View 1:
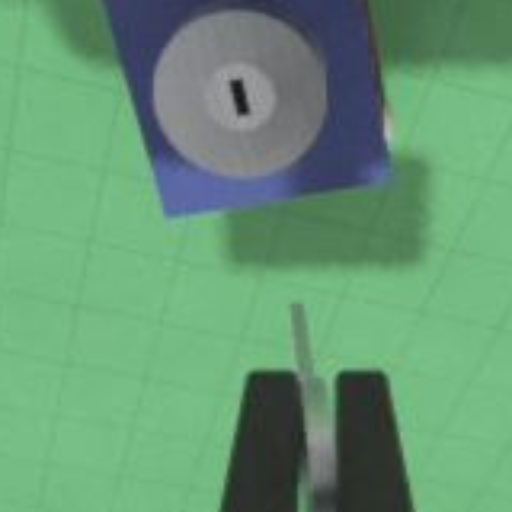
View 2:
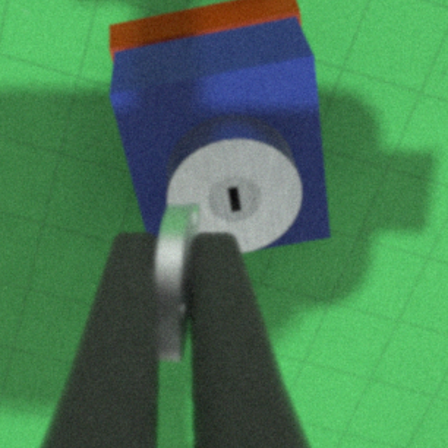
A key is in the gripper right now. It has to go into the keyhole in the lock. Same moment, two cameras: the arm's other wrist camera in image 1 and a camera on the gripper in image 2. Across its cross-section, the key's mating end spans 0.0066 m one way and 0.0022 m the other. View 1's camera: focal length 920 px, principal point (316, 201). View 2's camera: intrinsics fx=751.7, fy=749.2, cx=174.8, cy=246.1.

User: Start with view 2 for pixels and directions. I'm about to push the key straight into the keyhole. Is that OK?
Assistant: Not yet. Swing the key's rear end 6° to the right and 13° further from the camera, pivoting on its tip. Turn it 11° anticlockwise, as seen from its rear end. Move the key 8 mm to the right and 23 mm further from the camera. Then slide it straight in.
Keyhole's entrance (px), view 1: (239, 97)
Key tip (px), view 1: (294, 307)
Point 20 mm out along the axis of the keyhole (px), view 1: (227, 135)
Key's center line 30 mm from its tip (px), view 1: (316, 469)
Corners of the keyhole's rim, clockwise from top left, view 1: (228, 80), (242, 78), (250, 114), (237, 116)
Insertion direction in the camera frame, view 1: [0.02, -0.41, 0.91]
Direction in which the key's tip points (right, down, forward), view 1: [-0.11, -0.59, 0.80]
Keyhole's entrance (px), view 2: (234, 199)
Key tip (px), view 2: (194, 209)
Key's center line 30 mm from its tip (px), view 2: (175, 283)
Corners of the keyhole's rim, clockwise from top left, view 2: (227, 187), (237, 185), (241, 210), (231, 212)
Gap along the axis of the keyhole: 37 mm
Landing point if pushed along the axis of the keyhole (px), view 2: (186, 116)
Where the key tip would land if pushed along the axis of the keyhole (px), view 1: (303, 206)
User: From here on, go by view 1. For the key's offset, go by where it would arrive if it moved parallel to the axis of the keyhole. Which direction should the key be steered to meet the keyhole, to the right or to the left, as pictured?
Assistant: It should be steered to the left.
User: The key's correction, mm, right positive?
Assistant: -15 mm
